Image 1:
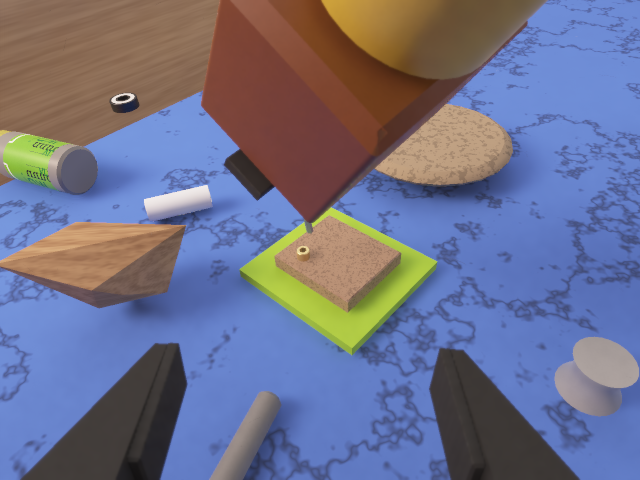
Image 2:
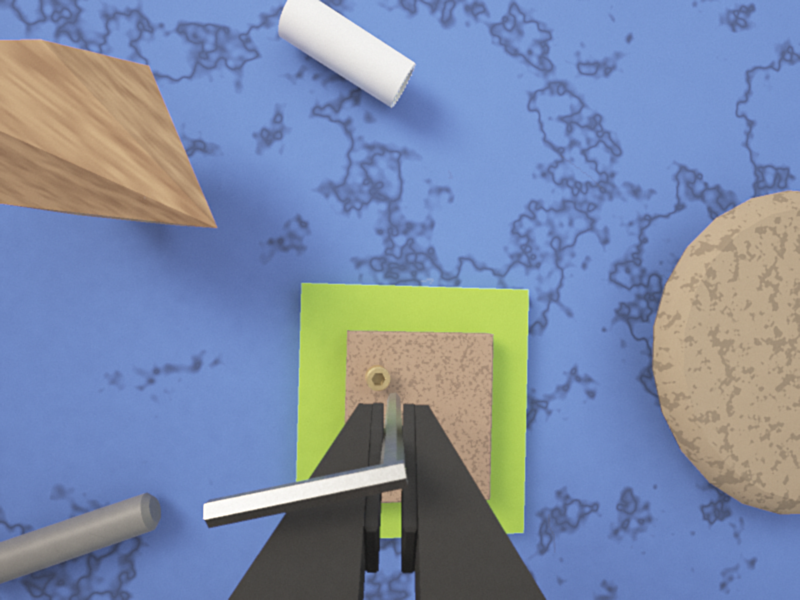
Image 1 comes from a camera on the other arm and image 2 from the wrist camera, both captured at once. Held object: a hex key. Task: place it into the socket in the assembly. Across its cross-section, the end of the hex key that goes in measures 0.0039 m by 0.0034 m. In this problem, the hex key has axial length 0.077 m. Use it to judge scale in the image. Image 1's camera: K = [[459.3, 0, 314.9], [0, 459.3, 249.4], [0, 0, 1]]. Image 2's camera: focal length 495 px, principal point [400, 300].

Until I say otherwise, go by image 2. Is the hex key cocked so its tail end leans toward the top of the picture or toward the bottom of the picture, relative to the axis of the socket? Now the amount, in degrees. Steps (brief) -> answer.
Leading end at [393, 398]
50 mm back along its center line: [392, 437]
If it were straight, that would be at [424, 447]
The difference has a component of 10.8 px toward the top of the picture
At about 5.25 px/mm, that's 10.8 / 5.25 = 2.1 mm
Its tail end leans asin(2.1 / 50) = 2° that way, so its leading end points toward the bottom of the picture
Answer: 2° up
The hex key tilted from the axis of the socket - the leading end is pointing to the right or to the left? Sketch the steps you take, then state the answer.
Leading end at [393, 398]
50 mm back along its center line: [392, 437]
If it were straight, that would be at [424, 447]
The difference has a component of 31.6 px to the left
At about 5.18 px/mm, that's 31.6 / 5.18 = 6.1 mm
Its tail end leans asin(6.1 / 50) = 7° that way, so its leading end points to the right
Answer: Right
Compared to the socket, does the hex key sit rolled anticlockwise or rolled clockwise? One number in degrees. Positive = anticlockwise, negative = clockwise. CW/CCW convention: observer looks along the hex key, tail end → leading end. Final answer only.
12
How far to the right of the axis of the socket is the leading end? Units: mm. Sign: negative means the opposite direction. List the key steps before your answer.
Leading end at [393, 398], socket at [378, 379]
Gap along the axis ≈ 13.8 mm
Pushed straight in, it lands at [388, 390]
Its miss has a component of 10.2 px to the right
Scale that way ≈ 3.13 px/mm
Offset = 10.2 / 3.13 = 3.3 mm
Answer: 3.3
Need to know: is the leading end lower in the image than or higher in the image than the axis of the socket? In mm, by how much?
3.7 mm lower
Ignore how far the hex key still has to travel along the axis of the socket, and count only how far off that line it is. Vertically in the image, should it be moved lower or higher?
Higher
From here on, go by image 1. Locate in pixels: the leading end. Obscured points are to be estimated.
[310, 231]
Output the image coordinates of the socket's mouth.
[302, 250]
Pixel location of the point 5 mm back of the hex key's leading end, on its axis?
[308, 225]
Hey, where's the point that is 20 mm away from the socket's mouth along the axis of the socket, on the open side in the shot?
[300, 223]
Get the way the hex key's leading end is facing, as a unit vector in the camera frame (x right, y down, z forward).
[0.16, 0.67, 0.72]
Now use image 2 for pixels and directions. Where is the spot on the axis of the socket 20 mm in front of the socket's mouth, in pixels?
[384, 389]
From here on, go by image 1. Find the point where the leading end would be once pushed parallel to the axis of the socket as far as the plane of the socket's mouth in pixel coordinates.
[311, 249]
